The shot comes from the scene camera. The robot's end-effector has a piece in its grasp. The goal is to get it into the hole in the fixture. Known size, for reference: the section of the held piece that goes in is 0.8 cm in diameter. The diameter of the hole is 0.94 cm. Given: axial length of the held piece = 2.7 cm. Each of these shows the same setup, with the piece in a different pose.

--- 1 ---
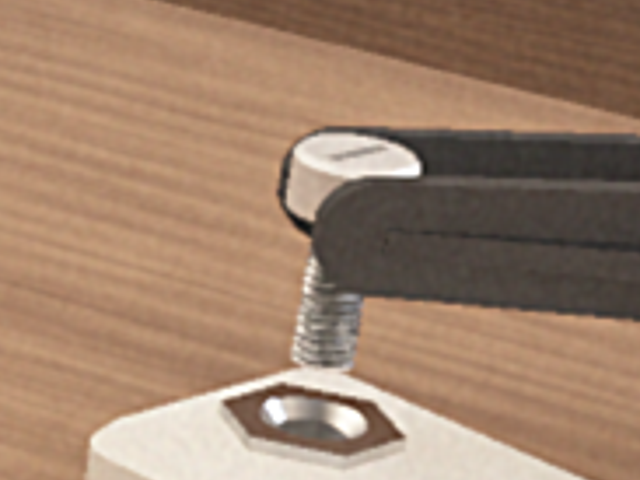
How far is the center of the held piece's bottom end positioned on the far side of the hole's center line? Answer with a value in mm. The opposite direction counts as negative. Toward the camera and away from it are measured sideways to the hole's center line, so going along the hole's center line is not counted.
0.1

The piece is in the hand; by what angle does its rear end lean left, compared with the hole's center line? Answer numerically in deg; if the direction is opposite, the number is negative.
0
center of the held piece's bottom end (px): (322, 361)
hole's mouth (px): (313, 418)
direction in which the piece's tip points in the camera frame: [-0.09, 0.89, 0.46]
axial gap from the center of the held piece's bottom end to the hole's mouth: 7.6 mm

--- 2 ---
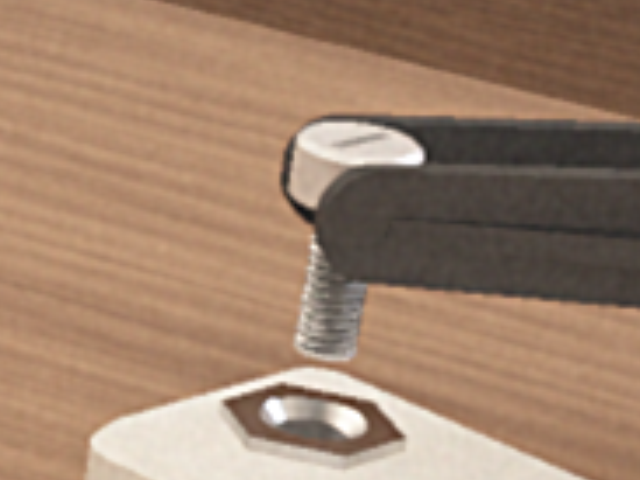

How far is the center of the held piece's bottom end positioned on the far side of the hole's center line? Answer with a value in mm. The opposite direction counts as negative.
0.0

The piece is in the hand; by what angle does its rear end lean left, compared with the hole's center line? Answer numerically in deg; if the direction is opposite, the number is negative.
0
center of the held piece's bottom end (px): (325, 349)
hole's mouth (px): (313, 418)
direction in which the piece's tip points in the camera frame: [-0.09, 0.89, 0.45]
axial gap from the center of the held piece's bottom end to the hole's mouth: 9.1 mm

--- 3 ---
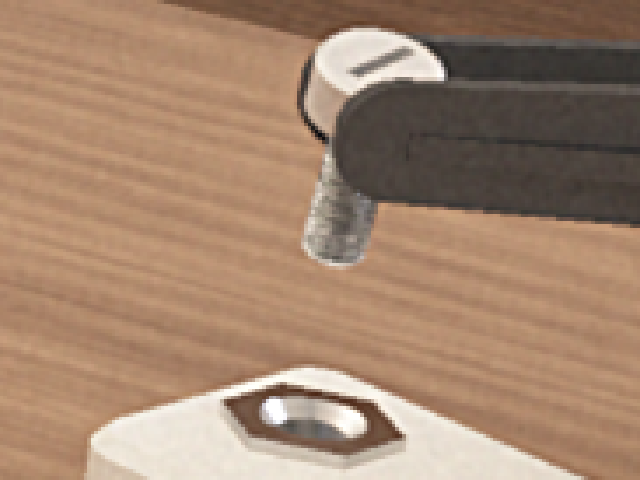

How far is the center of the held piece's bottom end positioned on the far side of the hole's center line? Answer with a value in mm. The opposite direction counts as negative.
1.4

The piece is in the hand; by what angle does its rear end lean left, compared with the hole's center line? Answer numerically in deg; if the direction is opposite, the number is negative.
-4
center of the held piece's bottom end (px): (333, 249)
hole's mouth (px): (313, 418)
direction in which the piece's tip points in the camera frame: [-0.11, 0.72, 0.68]
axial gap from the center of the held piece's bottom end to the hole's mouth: 21.5 mm

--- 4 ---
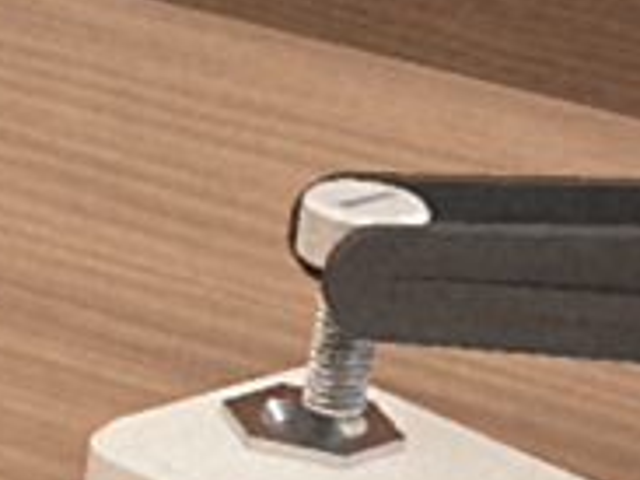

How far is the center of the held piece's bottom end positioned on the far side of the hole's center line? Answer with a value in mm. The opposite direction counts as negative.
2.0

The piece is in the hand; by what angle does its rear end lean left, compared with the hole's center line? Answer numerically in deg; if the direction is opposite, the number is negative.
0
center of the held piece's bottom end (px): (333, 405)
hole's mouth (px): (313, 418)
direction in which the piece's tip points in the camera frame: [-0.09, 0.89, 0.45]
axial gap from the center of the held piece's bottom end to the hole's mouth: 1.4 mm

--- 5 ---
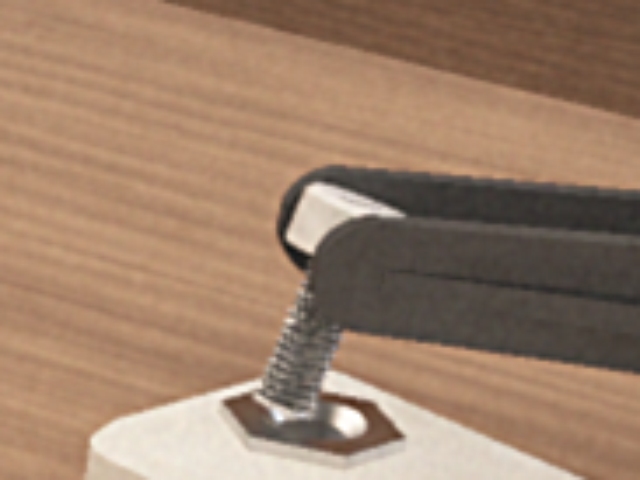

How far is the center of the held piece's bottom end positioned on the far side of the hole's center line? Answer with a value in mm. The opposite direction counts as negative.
-1.1

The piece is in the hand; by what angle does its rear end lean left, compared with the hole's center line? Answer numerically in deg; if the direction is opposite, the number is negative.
-13
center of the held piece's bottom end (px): (281, 407)
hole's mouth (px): (313, 418)
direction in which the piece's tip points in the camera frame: [-0.35, 0.89, 0.29]
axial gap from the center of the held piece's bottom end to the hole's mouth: 1.2 mm

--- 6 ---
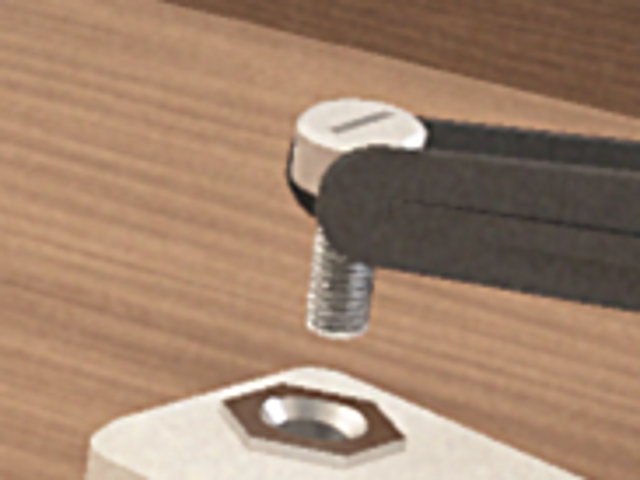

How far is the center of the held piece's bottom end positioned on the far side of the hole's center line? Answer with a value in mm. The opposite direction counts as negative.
3.6

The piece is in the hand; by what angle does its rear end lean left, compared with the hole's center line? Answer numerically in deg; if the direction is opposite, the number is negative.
3
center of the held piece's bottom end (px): (337, 325)
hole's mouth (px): (313, 418)
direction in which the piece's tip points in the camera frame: [-0.03, 0.85, 0.53]
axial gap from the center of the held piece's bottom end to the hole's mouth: 11.2 mm

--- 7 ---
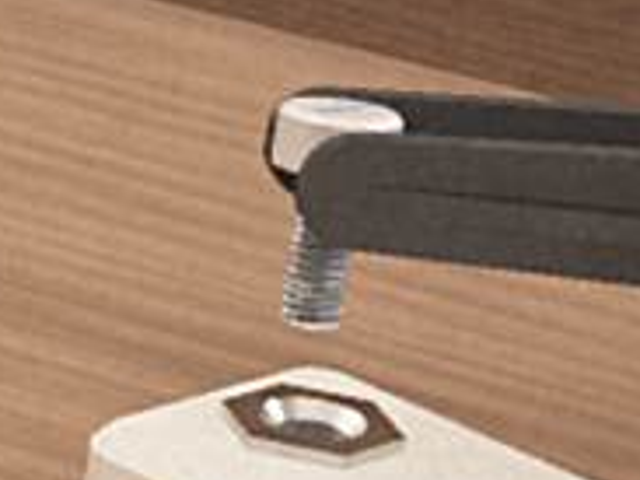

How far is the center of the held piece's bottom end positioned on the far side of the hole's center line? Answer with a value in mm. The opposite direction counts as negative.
8.2

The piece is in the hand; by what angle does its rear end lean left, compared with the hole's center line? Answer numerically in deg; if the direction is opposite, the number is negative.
1
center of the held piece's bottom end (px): (310, 321)
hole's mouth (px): (313, 418)
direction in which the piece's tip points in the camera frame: [-0.09, 0.93, 0.35]
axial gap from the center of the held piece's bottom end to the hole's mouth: 9.5 mm

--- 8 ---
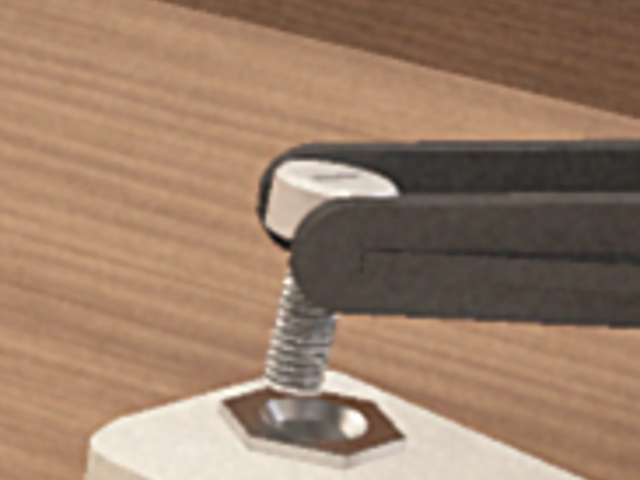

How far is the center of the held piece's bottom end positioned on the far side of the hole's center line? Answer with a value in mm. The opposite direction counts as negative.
2.3

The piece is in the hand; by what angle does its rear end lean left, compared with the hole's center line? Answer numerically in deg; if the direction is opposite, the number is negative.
-3
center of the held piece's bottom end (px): (291, 385)
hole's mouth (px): (313, 418)
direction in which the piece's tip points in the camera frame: [-0.16, 0.91, 0.38]
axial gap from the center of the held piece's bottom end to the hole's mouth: 2.9 mm
